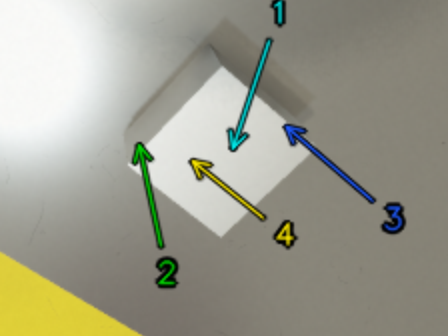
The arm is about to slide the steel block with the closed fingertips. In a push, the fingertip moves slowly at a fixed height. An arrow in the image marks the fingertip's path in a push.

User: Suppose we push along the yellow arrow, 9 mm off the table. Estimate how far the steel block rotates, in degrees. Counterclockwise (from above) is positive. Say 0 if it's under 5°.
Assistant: -40
